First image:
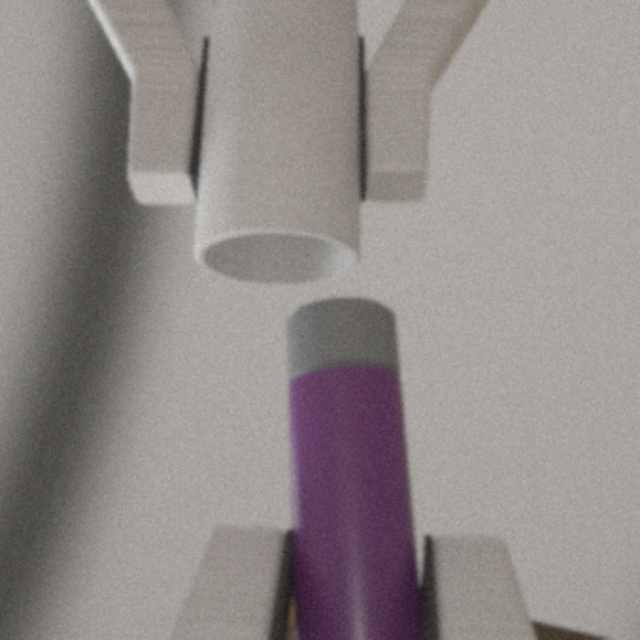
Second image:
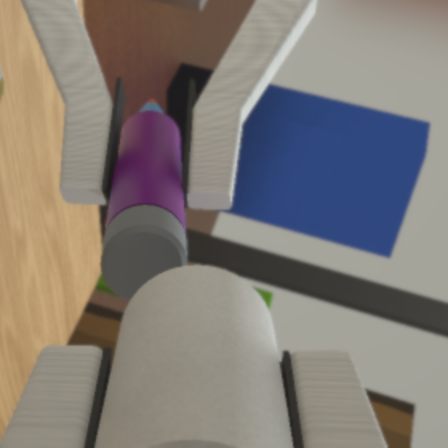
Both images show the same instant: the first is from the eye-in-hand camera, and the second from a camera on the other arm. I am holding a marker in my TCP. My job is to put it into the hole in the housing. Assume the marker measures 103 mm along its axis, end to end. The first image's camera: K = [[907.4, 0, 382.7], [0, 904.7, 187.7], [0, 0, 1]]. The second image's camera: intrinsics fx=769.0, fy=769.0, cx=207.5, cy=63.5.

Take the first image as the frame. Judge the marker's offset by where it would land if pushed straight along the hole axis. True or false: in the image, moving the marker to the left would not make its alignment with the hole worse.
True

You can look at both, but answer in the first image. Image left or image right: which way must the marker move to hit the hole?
Image left

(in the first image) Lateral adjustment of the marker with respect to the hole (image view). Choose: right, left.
Left

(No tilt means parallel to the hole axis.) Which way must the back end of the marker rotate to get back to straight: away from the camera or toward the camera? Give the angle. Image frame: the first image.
Away from the camera, 4°

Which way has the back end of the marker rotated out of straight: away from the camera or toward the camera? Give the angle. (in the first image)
Toward the camera, 4°

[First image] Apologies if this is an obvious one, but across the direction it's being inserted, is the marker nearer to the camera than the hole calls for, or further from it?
nearer

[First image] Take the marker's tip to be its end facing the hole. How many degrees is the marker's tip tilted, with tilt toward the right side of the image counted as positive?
-3°

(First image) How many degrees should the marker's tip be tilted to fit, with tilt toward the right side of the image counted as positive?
3°

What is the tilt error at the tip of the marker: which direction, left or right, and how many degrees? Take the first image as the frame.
Left, 3°
